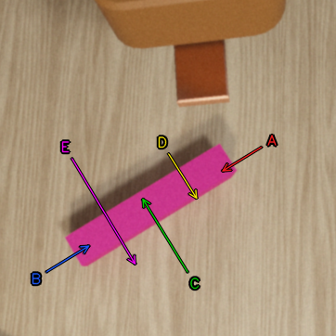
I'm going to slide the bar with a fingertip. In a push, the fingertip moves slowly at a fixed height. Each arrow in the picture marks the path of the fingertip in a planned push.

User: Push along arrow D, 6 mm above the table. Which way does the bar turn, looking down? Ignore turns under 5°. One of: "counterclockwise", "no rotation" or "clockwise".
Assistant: clockwise
